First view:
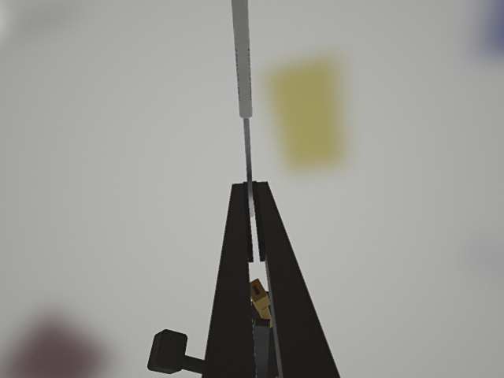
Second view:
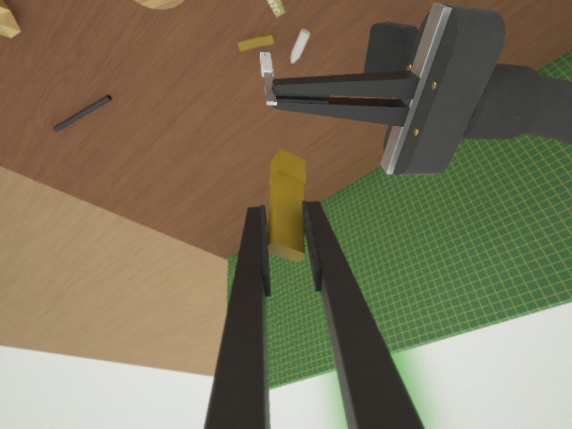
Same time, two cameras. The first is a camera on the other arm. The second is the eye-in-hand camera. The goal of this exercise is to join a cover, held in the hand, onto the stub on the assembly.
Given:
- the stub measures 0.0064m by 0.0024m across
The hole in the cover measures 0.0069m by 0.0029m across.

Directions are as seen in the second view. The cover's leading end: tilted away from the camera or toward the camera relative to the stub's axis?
Toward
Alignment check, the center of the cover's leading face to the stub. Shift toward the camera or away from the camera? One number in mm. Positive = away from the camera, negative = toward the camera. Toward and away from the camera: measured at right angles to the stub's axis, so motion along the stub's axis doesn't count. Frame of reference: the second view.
-1.1
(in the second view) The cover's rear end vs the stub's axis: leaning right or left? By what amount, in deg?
Left, 7°
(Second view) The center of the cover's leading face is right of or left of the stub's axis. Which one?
Right
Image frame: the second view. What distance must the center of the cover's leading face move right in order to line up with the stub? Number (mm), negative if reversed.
-3.8
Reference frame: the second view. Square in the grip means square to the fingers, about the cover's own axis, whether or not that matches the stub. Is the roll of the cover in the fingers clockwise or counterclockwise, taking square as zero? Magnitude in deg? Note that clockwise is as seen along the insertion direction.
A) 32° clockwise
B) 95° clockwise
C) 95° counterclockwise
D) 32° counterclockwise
A
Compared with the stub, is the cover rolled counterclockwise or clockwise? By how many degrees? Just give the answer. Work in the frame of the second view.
Clockwise, 22°
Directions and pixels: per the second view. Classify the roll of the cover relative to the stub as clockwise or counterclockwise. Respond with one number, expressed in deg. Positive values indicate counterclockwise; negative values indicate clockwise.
-22
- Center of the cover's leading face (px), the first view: (256, 289)
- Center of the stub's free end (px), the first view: (251, 212)
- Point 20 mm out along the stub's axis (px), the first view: (252, 236)
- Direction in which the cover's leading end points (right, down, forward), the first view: [-0.16, -0.65, -0.74]
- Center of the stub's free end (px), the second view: (271, 103)
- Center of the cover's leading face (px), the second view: (287, 161)
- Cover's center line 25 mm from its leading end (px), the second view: (287, 196)
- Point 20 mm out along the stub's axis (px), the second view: (273, 116)
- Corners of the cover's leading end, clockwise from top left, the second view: (280, 148), (305, 160), (295, 173), (270, 162)
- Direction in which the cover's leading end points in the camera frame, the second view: [0.02, -0.72, 0.69]
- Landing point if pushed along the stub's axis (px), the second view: (277, 104)
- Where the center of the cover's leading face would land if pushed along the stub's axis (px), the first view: (252, 218)
